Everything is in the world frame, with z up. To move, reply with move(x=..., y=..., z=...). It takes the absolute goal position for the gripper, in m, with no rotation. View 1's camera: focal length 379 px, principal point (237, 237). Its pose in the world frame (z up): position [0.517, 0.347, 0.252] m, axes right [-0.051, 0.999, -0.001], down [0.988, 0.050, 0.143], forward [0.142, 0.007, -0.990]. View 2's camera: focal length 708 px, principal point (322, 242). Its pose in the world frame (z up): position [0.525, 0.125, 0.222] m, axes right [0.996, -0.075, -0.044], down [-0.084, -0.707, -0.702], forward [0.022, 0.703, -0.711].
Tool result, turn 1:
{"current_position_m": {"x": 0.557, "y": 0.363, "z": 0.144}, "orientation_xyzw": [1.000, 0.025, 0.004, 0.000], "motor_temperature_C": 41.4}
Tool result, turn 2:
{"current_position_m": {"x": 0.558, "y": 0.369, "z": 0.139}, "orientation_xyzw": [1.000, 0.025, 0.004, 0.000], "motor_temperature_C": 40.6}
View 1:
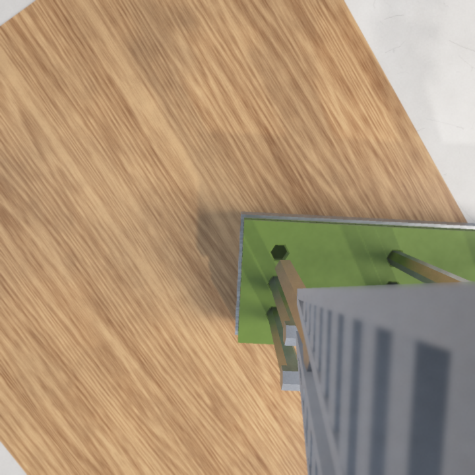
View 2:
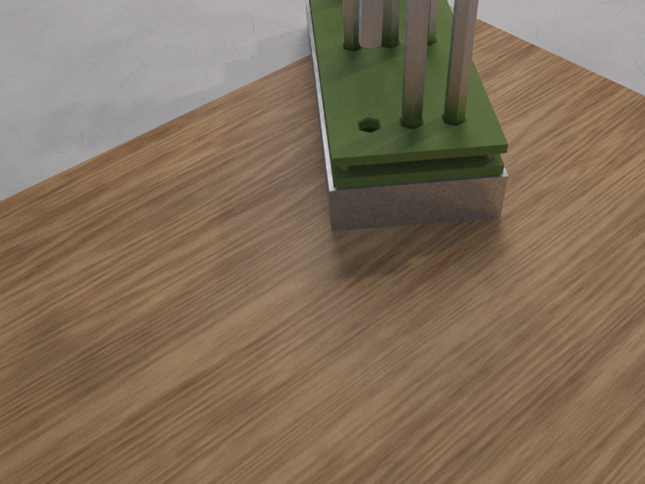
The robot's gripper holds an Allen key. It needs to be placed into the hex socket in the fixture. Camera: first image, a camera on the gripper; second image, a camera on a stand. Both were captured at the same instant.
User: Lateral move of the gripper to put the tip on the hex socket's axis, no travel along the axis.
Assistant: move(x=0.558, y=0.371, z=0.139)
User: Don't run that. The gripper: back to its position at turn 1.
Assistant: move(x=0.557, y=0.363, z=0.144)
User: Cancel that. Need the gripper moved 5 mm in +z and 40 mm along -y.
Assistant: move(x=0.558, y=0.329, z=0.144)
